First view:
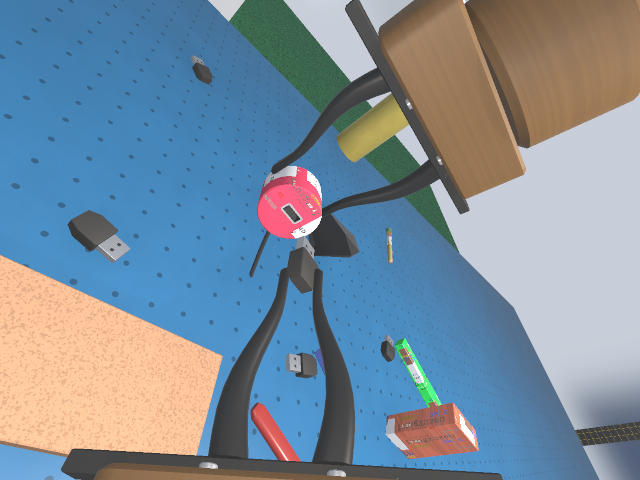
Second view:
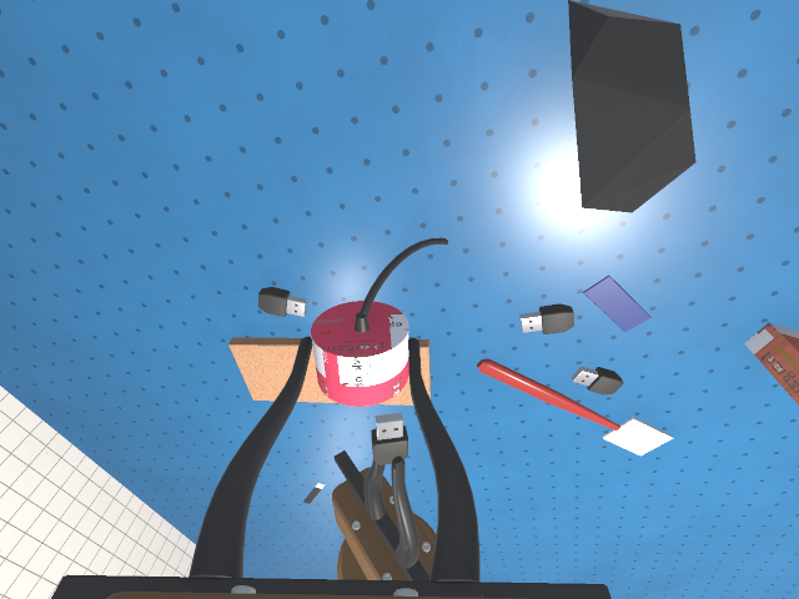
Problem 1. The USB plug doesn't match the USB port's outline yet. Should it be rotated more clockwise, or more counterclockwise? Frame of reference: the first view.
It should be rotated more counterclockwise.

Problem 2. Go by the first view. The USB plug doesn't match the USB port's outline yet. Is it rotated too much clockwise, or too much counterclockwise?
It's rotated too much clockwise.

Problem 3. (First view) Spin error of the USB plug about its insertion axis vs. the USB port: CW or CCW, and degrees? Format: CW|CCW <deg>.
CW 5

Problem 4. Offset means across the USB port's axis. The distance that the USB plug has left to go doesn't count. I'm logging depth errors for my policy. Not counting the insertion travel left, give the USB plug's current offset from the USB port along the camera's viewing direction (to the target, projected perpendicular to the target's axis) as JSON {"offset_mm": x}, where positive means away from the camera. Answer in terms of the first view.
{"offset_mm": 5.1}

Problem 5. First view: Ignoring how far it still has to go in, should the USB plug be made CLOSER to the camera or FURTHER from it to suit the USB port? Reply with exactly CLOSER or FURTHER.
CLOSER

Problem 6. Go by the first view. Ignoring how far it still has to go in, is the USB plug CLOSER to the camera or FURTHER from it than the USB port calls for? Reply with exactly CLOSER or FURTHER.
FURTHER

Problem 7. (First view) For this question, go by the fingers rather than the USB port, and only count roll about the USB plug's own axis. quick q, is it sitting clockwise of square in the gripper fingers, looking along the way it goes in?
no

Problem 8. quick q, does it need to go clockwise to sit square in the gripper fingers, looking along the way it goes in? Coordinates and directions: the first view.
yes

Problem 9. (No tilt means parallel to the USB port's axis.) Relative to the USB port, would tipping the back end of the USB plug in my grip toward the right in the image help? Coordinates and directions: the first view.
Yes

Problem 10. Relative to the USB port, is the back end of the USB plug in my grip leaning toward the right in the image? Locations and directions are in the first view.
No

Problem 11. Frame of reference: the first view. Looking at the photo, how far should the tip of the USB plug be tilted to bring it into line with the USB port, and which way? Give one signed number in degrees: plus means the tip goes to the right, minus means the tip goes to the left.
-3°

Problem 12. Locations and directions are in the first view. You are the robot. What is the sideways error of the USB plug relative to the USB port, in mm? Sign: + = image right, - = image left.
+9.4 mm

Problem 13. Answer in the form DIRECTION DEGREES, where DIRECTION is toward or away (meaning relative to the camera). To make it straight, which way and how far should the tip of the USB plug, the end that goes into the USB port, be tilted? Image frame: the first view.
away 2

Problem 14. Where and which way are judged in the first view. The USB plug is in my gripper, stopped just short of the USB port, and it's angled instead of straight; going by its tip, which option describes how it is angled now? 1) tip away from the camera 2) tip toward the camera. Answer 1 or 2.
2

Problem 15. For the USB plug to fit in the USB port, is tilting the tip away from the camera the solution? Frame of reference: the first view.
Yes
